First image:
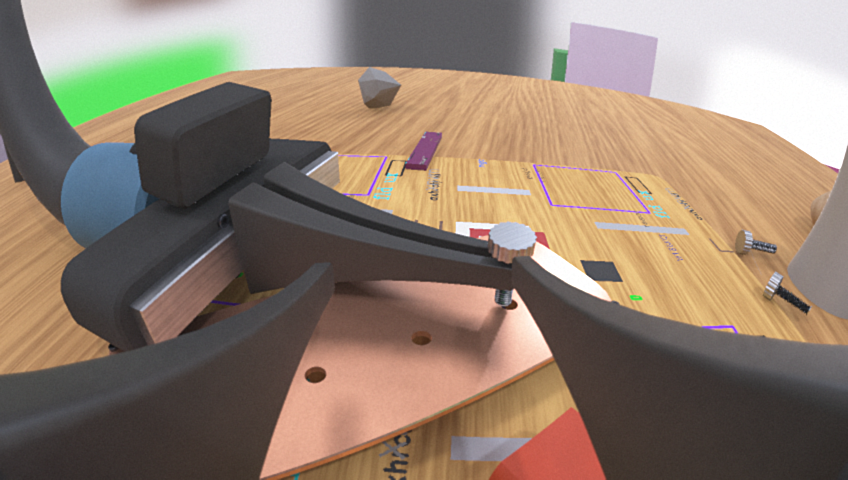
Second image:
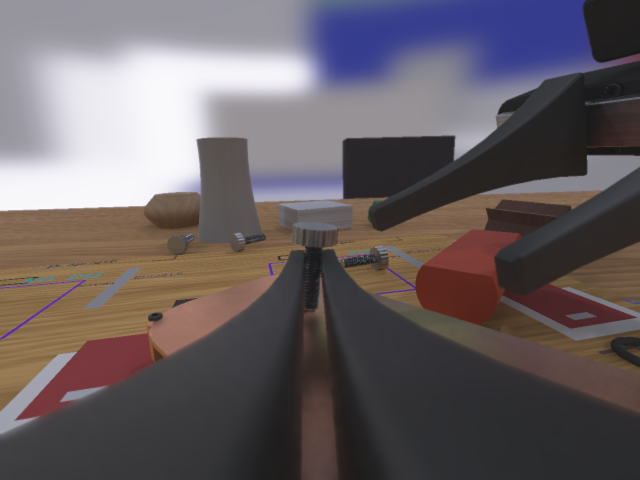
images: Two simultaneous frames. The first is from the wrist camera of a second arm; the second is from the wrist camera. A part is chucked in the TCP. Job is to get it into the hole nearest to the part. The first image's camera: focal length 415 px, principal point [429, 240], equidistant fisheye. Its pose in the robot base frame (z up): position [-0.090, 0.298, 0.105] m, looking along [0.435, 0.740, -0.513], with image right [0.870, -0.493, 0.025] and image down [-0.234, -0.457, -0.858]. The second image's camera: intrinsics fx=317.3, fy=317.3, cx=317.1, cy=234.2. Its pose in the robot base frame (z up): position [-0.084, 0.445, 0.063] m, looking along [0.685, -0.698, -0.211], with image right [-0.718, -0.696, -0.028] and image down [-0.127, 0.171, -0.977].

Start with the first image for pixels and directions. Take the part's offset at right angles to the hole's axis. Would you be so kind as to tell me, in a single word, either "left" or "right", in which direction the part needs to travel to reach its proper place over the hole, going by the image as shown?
right
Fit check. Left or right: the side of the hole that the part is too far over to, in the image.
Left
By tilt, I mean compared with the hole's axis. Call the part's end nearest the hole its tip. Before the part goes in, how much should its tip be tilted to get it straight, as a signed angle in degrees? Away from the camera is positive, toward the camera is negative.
-6°
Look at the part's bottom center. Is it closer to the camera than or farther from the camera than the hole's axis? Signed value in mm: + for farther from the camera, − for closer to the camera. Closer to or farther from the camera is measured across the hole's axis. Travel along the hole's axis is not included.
-1
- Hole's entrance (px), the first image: [508, 304]
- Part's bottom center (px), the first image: [502, 300]
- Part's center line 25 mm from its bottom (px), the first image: [512, 240]
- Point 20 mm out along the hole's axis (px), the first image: [517, 255]
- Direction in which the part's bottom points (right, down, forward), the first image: [0.00, 0.80, 0.59]
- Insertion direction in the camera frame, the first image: [-0.02, 0.86, 0.51]
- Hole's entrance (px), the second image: [306, 309]
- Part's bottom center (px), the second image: [309, 306]
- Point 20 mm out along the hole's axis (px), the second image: [303, 252]
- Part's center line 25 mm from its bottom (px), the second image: [314, 232]
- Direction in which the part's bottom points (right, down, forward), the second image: [-0.07, 0.98, 0.21]
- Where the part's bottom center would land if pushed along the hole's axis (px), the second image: [309, 312]
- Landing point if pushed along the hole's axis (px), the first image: [501, 305]
